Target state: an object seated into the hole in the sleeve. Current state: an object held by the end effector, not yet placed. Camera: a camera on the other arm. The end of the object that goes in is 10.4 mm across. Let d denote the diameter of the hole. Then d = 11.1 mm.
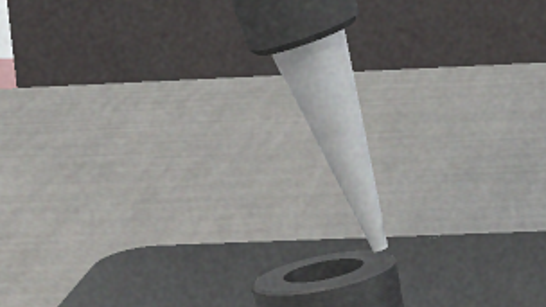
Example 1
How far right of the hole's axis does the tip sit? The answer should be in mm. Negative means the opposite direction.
+8.0
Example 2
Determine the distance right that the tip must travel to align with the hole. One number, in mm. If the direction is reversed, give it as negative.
-8.0
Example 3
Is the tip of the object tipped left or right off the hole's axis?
Right
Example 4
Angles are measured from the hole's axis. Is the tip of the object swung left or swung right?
It's swung right.
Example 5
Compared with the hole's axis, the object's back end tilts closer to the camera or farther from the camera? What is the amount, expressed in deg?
1.8° closer
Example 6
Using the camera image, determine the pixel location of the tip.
[380, 248]
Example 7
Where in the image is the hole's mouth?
[323, 270]
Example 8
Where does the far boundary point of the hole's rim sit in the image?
[322, 261]
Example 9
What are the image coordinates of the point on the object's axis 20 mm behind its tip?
[332, 111]
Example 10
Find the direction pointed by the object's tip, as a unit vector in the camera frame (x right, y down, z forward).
[0.32, 0.94, 0.10]
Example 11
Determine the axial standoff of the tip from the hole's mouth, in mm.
1.3
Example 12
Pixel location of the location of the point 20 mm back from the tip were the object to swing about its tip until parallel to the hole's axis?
[355, 104]
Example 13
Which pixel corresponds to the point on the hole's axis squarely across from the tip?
[321, 261]
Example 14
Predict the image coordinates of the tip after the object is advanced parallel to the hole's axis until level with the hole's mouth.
[382, 258]
